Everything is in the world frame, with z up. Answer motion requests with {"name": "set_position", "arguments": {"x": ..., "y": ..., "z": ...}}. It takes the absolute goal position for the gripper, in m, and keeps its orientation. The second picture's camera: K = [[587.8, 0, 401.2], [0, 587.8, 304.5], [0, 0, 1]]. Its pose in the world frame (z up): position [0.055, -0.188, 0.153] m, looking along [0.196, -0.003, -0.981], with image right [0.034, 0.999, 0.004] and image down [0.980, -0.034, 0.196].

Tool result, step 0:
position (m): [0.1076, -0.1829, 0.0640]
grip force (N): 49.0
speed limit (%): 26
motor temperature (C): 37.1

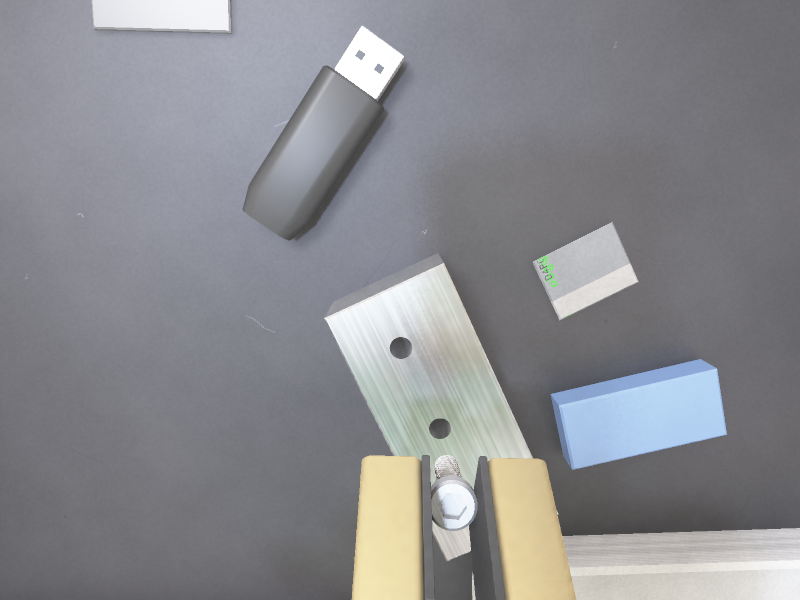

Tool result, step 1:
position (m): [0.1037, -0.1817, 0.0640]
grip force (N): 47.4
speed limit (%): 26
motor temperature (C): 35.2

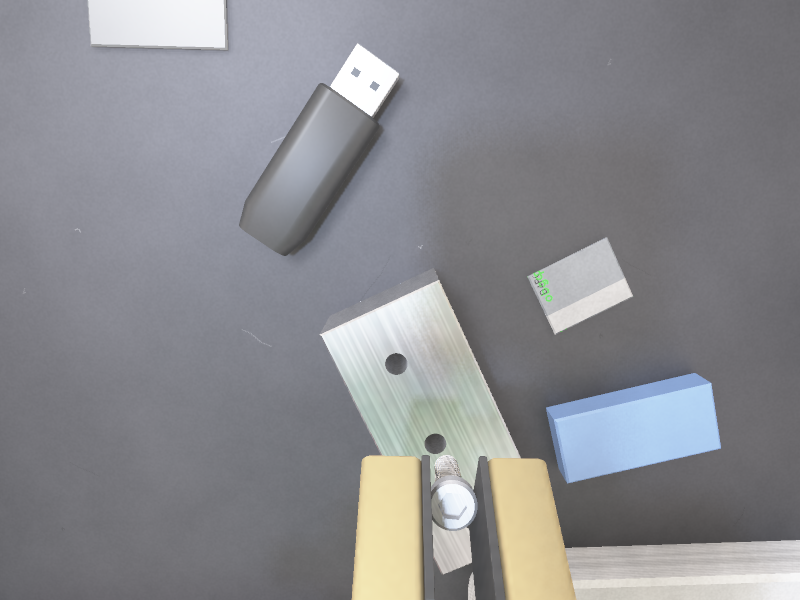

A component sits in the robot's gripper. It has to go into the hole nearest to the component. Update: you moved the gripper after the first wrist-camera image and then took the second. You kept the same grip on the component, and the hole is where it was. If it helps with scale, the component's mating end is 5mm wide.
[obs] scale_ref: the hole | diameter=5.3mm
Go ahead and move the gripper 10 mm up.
{"name": "set_position", "arguments": {"x": 0.1037, "y": -0.1817, "z": 0.0740}}
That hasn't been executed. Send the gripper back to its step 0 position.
{"name": "set_position", "arguments": {"x": 0.1076, "y": -0.1829, "z": 0.0640}}
